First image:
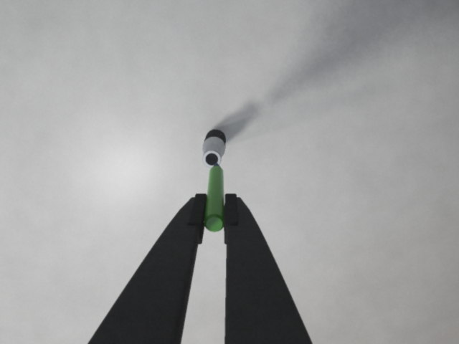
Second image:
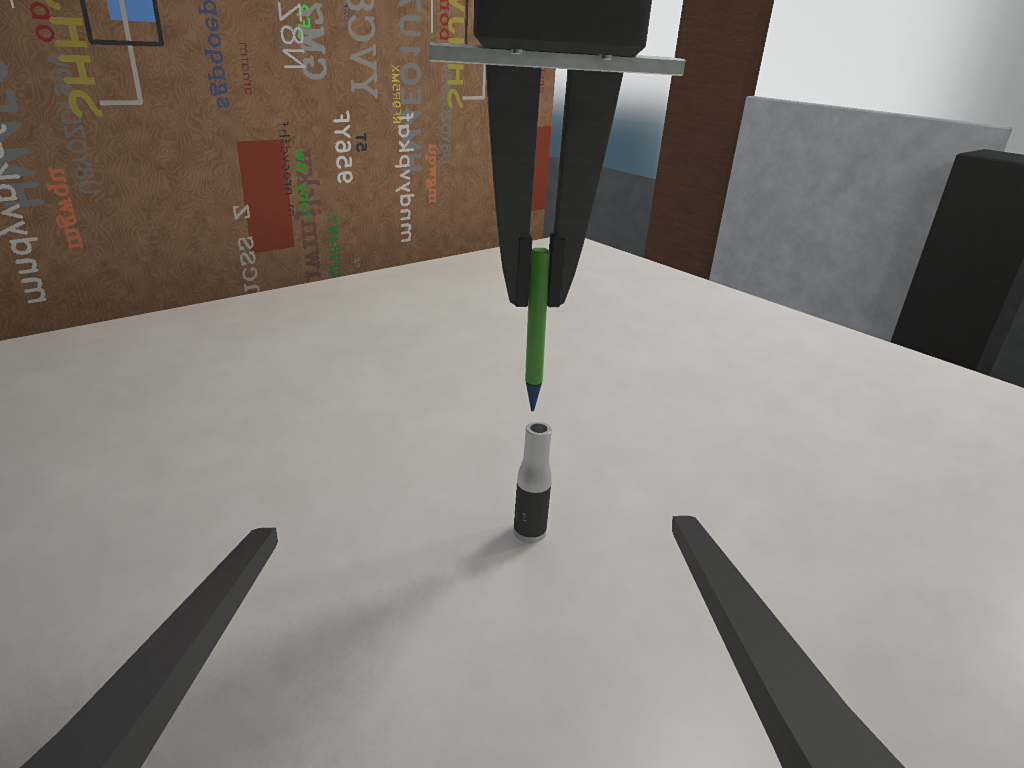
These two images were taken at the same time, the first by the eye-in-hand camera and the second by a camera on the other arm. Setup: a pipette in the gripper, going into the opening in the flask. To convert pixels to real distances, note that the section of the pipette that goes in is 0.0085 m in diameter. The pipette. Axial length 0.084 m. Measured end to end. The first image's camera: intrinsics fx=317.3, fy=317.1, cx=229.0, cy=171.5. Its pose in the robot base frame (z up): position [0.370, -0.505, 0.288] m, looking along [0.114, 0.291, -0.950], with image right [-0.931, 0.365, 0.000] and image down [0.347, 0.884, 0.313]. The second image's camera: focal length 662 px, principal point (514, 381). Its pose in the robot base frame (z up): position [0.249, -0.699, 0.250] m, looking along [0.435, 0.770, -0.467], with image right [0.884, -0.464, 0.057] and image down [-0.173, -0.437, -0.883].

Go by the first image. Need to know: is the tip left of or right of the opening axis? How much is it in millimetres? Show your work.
Tip at (216, 164), opening at (211, 159)
Gap along the axis ≈ 10.2 mm
Pushed straight in, it lands at (217, 159)
Its miss has a component of 5.5 px right
Scale that way ≈ 1.4 px/mm
Offset = 5.5 / 1.4 = 3.9 mm
Answer: Right, 3.9 mm

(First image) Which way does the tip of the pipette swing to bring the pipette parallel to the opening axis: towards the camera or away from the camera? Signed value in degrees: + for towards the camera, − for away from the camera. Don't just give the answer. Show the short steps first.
If it were straight, the pipette would be seen about 17° from end-on
It's seen about 18° from end-on
Its rear end leans 18 - 17 = 1° away from the camera, so its tip points towards the camera
Answer: -1

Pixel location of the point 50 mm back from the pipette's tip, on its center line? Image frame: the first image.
(215, 193)

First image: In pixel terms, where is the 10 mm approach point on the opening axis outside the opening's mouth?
(211, 163)

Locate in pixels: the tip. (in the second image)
(532, 410)

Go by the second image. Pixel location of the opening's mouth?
(538, 428)

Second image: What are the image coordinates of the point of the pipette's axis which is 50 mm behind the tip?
(536, 319)

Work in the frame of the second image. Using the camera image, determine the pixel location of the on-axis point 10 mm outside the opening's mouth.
(540, 411)

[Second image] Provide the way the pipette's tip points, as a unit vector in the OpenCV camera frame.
[-0.03, 0.89, 0.45]

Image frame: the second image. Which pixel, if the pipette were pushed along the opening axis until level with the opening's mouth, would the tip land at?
(531, 427)

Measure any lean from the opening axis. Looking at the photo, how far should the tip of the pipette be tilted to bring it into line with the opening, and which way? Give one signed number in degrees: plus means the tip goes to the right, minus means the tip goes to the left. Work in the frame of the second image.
-2°
